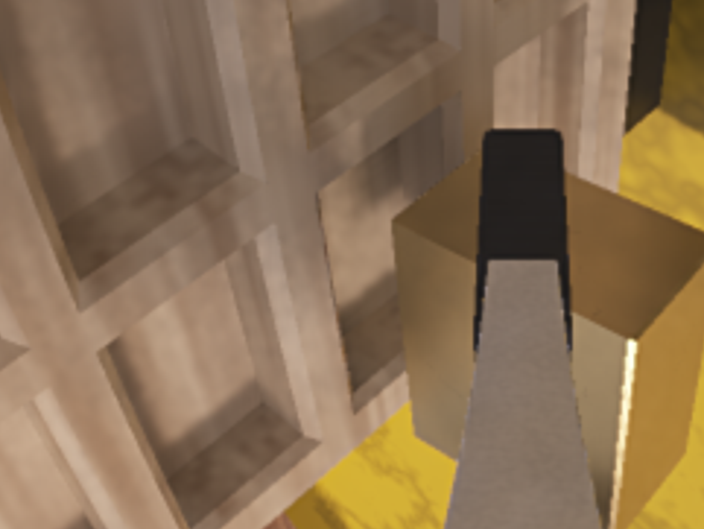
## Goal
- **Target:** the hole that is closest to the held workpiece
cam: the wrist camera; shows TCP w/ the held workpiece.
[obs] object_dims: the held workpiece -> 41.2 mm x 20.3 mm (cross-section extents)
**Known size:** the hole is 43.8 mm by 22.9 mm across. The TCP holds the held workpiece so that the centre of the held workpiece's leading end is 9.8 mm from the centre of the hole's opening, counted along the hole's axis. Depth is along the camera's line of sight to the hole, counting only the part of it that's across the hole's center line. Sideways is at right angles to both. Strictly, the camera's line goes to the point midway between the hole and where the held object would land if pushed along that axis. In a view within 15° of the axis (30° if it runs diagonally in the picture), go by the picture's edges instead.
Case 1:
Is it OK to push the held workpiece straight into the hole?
Not yet. Tilt the held workpiece's back end 5° toward the bottom of the picture, pivoting on its leading end. Twist it 4° counterclockwise, as seen from its back end. Move the held workpiece 2.0 mm to the far side. Then slide it straight in.
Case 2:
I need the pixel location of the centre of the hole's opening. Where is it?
[403, 264]
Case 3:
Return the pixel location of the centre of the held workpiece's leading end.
[448, 295]
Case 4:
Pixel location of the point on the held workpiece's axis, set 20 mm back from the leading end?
[568, 357]
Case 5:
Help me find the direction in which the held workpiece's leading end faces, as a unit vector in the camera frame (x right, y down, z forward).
[-0.81, -0.34, 0.48]
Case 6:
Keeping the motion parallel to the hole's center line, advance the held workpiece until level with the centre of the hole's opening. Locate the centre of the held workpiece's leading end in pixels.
[397, 260]
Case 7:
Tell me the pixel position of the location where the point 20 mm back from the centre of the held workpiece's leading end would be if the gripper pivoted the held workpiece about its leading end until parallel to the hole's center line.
[562, 370]
